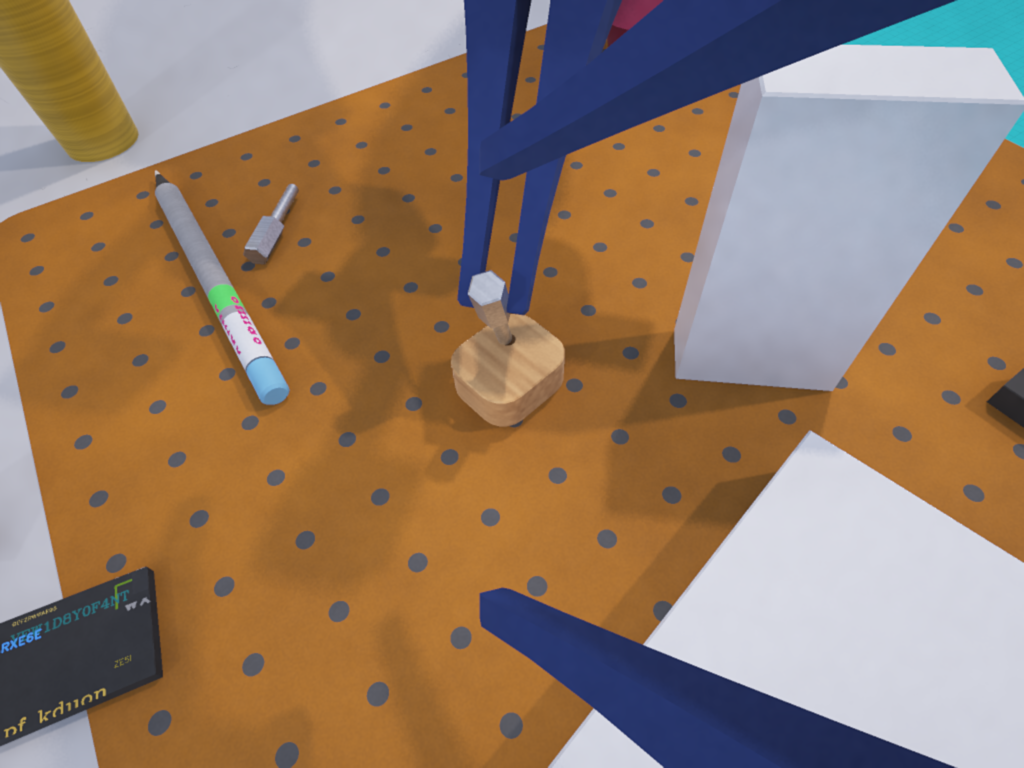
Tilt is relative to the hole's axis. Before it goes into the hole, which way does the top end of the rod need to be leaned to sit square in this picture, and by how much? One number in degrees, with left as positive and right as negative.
-5°

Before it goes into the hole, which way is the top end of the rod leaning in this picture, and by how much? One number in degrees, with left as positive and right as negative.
5°

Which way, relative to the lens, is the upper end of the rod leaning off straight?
Toward the lens

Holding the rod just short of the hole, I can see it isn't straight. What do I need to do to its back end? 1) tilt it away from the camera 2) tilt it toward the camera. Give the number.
1

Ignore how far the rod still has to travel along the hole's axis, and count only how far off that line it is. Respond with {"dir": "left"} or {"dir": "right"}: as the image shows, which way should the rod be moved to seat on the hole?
{"dir": "right"}

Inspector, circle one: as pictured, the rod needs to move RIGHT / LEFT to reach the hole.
Right

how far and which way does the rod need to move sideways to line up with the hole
0.9 mm right
